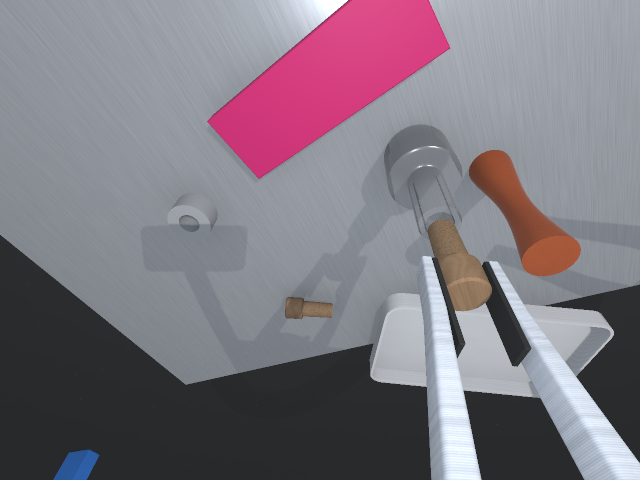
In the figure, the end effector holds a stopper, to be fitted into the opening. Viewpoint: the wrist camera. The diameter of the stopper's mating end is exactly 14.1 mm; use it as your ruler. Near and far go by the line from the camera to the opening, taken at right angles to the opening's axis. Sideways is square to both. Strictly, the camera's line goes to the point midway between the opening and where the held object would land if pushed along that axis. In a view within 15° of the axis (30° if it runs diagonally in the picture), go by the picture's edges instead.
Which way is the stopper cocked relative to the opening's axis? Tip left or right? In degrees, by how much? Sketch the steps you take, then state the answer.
Tip at x=441, y=230
30 mm back along its center line: x=457, y=273
If it were straight, that would be at x=455, y=271
The difference has a component of 1.5 px right
At about 2.49 px/mm, that's 1.5 / 2.49 = 0.6 mm
Its rear end leans asin(0.6 / 30) = 1° that way, so its tip points left
So: 1° left
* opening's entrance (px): x=439, y=224
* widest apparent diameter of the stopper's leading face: 28 px
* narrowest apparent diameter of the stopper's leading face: 20 px
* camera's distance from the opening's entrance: 18.6 cm
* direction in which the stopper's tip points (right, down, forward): [0.04, -0.63, 0.77]
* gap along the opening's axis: 4.6 mm
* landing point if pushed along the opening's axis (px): x=439, y=224
